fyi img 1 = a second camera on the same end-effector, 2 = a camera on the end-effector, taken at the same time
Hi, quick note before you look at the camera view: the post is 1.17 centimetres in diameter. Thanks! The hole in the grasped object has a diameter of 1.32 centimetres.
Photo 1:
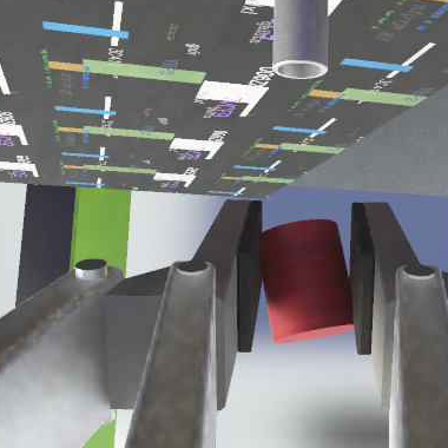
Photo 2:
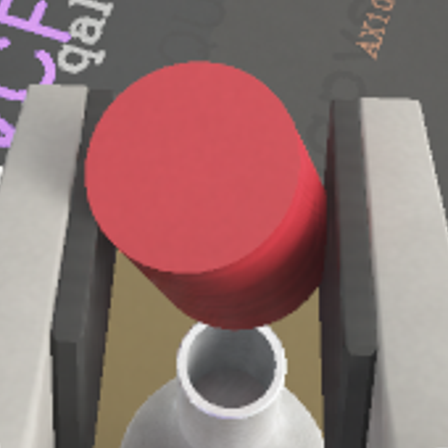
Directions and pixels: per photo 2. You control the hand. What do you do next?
Tilt the grasped object's tail end 11.5° right and 7.7° to the far side, pivoting on its leading end. Shift the grasped object 0.8 mm to the near side. Then push it straight on.
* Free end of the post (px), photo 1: (300, 70)
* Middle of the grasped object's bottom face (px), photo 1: (296, 231)
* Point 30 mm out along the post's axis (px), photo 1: (297, 210)
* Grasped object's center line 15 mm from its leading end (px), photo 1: (310, 304)
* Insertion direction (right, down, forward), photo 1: [0.02, -0.98, 0.20]
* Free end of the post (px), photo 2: (231, 363)
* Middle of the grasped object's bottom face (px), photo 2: (240, 235)
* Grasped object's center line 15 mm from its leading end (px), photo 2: (206, 186)
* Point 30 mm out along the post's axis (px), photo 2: (238, 261)
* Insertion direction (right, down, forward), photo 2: [0.00, 0.52, 0.86]
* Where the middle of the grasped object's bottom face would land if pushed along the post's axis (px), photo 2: (231, 356)
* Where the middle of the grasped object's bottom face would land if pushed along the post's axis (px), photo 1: (299, 71)
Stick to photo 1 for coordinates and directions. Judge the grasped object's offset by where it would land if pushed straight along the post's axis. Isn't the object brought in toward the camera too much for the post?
No
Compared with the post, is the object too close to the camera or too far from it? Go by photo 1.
Too far
